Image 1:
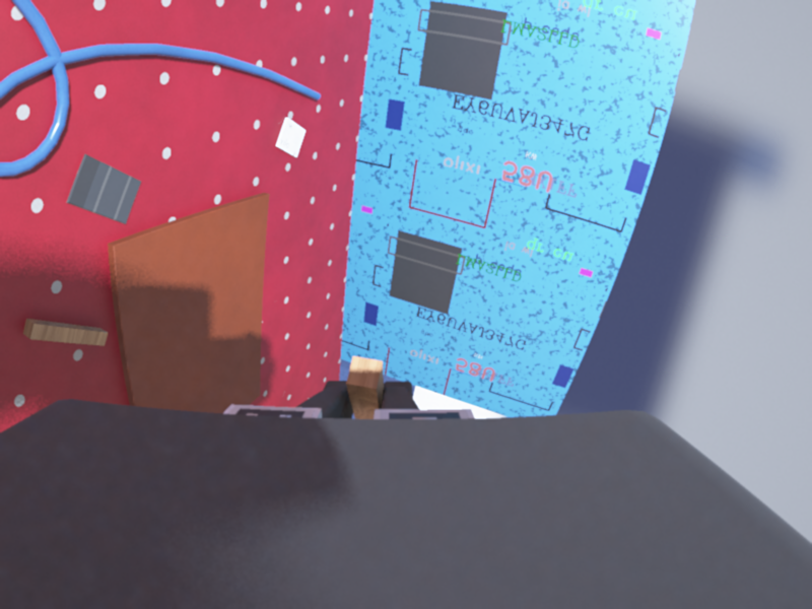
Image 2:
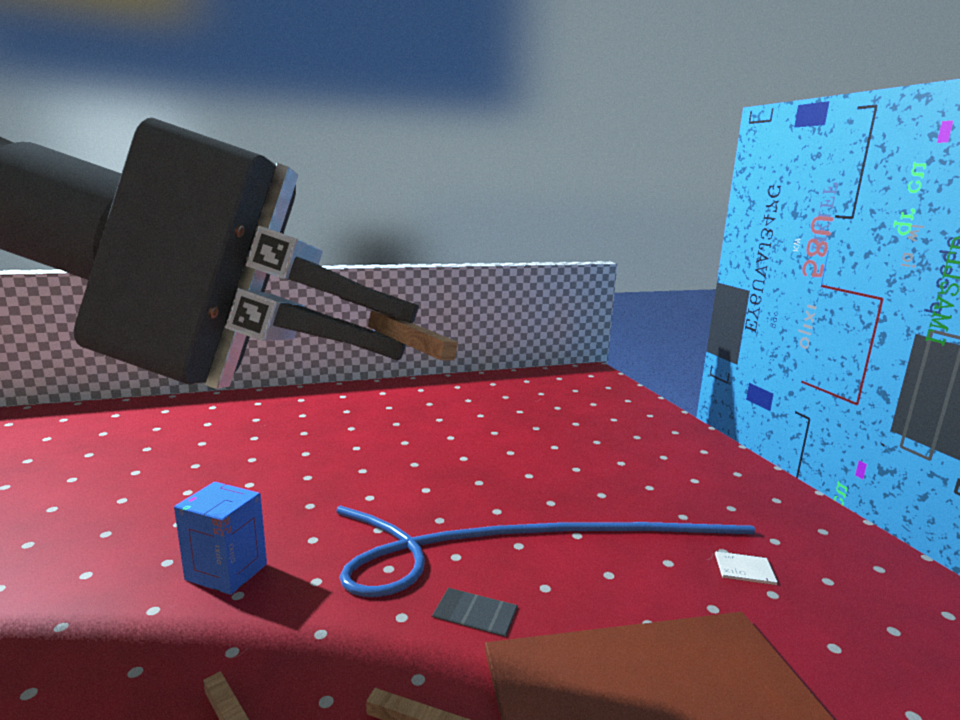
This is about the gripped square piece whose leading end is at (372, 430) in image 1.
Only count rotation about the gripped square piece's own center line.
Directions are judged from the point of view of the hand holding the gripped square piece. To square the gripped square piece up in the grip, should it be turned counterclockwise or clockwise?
counterclockwise
